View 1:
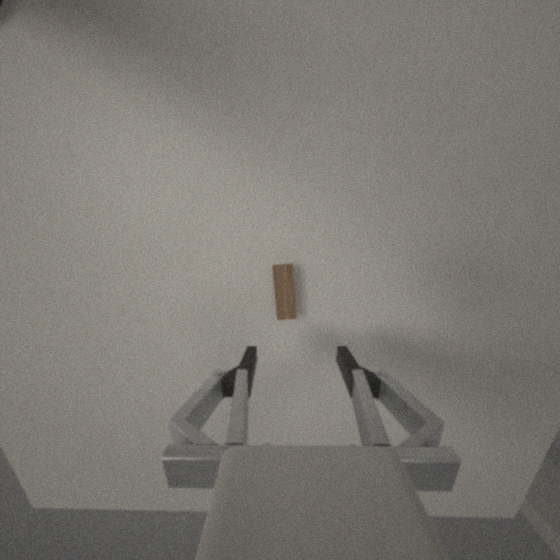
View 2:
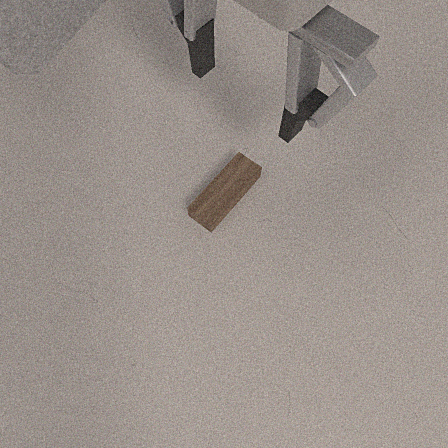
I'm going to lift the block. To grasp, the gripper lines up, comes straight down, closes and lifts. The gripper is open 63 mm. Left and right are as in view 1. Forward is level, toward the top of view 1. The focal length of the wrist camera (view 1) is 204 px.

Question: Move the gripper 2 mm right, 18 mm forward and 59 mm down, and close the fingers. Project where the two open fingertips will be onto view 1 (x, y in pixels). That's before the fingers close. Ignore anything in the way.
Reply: (265, 303) and (325, 303)

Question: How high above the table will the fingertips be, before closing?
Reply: 18 mm

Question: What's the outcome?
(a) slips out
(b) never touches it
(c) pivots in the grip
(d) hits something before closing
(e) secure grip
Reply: b

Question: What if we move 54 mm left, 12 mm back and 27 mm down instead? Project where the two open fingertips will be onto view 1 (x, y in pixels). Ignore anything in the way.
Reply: (204, 346) and (270, 346)

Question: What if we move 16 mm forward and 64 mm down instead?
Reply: (264, 303) and (322, 303)
